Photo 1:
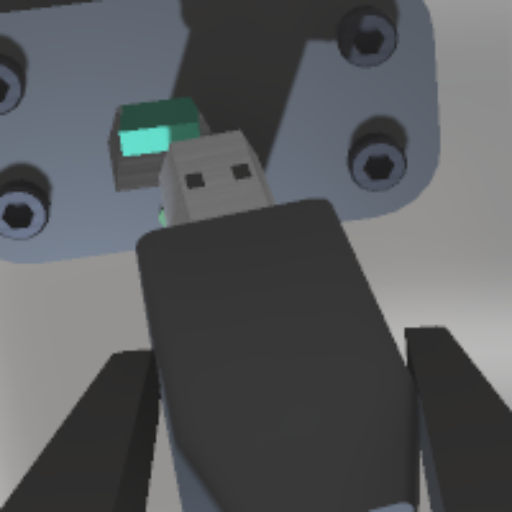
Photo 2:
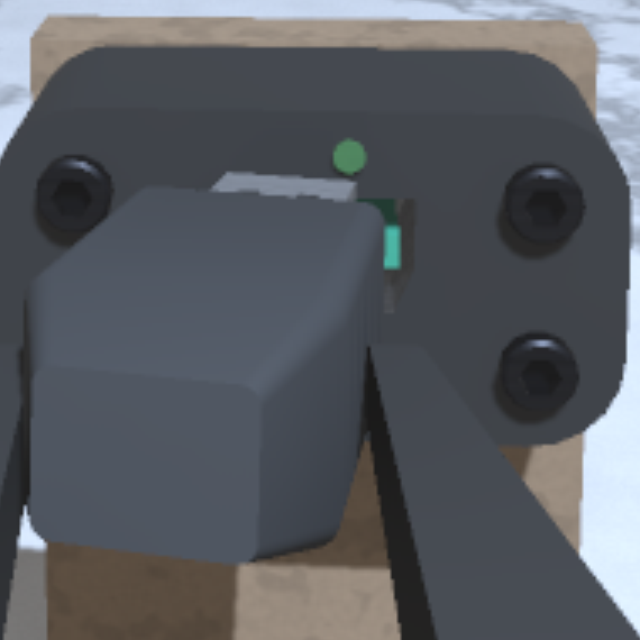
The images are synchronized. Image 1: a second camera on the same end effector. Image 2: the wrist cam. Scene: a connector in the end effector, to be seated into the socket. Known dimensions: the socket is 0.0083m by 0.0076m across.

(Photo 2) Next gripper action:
Swing the connector's tail end 7.7° right and 8.1° away from the camera, pivoting on its leading end. Shift the connector 4 mm right and 2 mm away from the camera. Then slide it straight in.

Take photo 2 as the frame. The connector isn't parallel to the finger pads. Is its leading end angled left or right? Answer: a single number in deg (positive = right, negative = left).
12.4
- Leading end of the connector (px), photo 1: [209, 172]
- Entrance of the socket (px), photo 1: [160, 143]
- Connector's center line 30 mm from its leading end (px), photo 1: [302, 472]
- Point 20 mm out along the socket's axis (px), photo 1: [157, 282]
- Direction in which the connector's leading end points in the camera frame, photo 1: [-0.23, -0.44, 0.87]
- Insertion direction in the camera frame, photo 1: [-0.09, -0.33, 0.94]
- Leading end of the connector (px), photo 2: [290, 234]
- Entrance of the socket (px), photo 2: [348, 255]
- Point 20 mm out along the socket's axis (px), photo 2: [354, 415]
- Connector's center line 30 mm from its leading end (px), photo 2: [179, 407]
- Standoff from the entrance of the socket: 2 mm
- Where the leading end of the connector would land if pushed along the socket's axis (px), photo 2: [291, 222]
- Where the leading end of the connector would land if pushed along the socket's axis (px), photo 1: [208, 161]

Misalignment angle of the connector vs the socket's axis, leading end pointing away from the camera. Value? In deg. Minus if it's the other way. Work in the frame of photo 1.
-7.3
